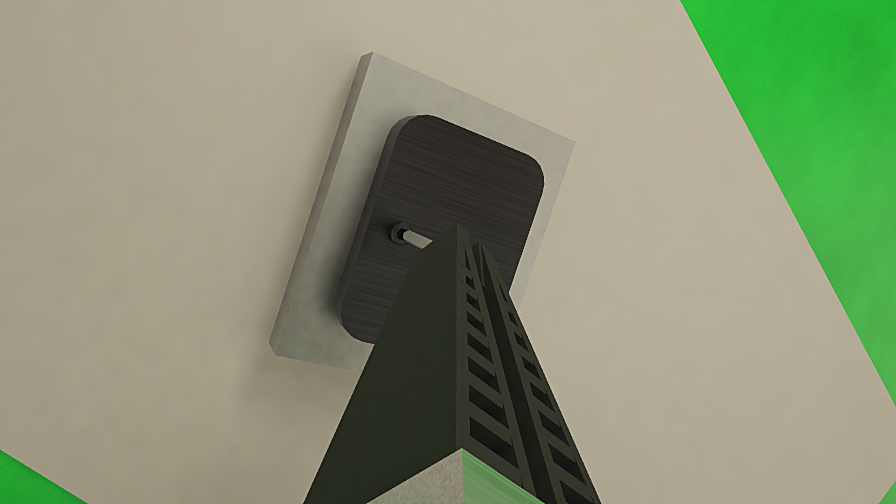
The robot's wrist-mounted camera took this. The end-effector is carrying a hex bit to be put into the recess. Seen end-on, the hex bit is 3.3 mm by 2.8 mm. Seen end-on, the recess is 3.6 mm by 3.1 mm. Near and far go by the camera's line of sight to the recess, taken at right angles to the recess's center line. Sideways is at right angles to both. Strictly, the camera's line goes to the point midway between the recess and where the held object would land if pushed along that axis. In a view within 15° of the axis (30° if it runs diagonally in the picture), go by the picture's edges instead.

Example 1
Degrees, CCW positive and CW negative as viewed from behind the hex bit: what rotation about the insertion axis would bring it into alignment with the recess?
21°
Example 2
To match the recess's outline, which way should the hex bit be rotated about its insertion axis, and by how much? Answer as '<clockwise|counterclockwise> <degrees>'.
counterclockwise 21
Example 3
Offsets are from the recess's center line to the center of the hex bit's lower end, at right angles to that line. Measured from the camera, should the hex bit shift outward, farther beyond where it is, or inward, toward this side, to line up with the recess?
Outward
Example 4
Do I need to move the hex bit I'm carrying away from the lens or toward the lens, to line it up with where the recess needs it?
I need to move it away from the lens.
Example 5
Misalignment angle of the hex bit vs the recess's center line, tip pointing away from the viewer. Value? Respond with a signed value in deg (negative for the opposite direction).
0
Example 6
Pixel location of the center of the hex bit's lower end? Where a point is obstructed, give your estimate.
[407, 235]
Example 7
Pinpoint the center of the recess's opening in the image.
[402, 234]
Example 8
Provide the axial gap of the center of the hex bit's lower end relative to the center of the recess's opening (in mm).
6.4
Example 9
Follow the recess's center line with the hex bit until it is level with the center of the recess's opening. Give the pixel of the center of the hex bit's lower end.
[400, 232]
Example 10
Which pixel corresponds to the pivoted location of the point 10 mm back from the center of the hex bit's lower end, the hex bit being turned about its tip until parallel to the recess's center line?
[421, 241]
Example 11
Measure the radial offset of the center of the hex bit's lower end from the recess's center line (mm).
1.0
